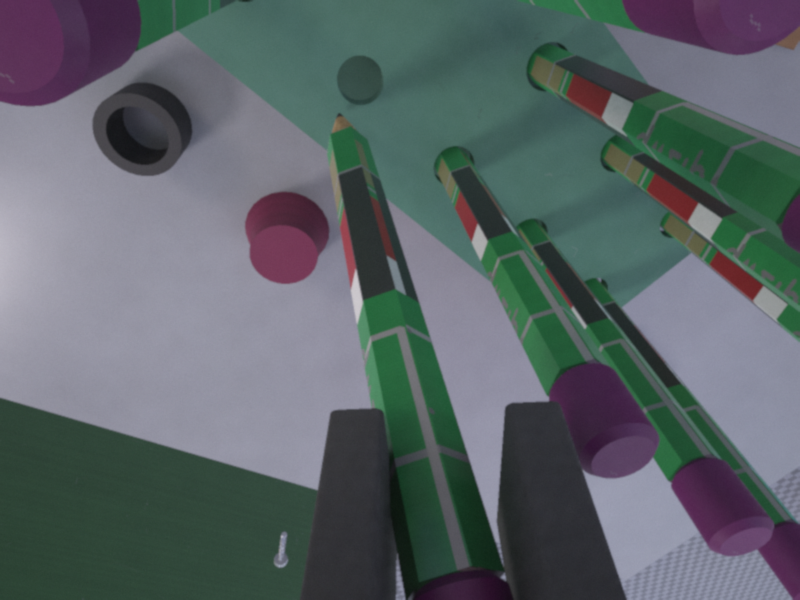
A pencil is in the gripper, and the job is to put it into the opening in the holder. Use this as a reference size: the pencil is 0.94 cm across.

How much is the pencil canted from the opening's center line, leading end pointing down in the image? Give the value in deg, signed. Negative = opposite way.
-8
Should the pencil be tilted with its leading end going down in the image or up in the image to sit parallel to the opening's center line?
Down
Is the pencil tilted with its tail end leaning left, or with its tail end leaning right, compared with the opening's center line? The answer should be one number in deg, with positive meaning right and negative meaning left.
4
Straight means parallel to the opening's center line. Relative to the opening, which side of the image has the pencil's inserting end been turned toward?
Left
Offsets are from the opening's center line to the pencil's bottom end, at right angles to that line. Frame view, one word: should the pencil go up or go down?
up
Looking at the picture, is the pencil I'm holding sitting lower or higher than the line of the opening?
lower
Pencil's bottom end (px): [339, 114]
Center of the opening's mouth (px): [360, 80]
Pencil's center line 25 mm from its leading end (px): [351, 163]
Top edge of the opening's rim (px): [359, 55]
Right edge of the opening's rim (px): [383, 80]
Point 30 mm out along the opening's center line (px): [368, 113]
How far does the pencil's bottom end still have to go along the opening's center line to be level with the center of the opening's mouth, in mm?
Unclear from nearly end-on: probably 0 to 4 mm. A side view would settle it.
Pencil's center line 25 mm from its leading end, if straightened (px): [341, 147]
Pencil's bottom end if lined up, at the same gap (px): [360, 82]
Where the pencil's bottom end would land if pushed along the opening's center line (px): [339, 112]
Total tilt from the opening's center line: 9 degrees
